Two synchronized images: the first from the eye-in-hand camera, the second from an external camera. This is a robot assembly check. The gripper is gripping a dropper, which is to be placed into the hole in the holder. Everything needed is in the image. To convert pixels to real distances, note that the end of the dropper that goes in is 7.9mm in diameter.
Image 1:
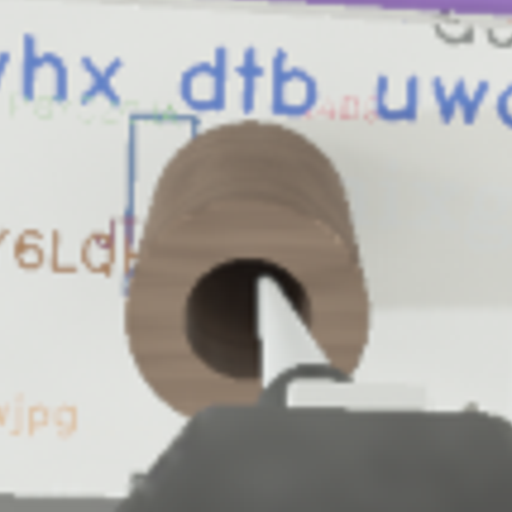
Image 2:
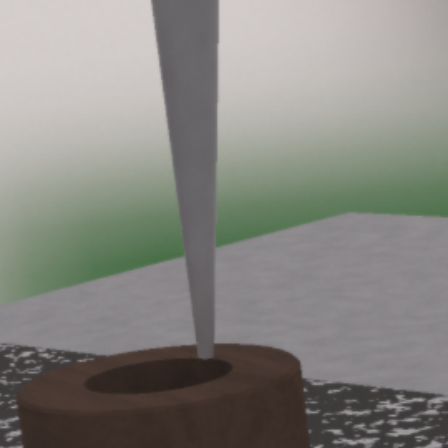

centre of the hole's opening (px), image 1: [248, 319]
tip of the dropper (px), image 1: [266, 285]
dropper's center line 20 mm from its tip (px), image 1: [283, 334]
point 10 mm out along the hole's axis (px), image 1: [247, 346]
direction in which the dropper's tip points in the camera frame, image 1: [-0.20, -0.20, 0.96]
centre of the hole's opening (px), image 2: [158, 375]
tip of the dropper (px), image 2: [206, 356]
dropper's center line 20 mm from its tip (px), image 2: [194, 156]
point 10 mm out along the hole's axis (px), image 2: [146, 276]
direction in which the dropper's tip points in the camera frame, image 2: [0.05, 0.96, 0.27]
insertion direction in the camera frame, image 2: [0.11, 0.97, 0.22]
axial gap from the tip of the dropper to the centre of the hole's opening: 0.001 m
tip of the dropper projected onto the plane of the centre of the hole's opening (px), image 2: [207, 369]
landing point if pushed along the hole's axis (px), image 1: [266, 282]
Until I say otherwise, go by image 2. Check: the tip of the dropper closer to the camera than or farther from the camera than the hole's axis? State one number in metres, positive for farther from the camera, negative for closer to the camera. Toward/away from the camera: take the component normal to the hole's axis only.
0.000
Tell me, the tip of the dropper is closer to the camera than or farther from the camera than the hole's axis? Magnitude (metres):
0.000 m
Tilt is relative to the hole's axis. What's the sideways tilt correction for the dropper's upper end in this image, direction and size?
Left, 3°
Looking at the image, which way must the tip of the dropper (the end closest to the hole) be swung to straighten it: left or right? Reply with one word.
right
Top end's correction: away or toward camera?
away
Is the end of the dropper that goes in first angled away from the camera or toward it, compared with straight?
away
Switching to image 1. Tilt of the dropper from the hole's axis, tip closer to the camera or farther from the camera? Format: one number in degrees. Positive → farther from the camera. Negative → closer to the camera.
+1
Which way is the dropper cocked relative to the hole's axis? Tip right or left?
left
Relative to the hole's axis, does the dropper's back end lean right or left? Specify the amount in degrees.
4 degrees right
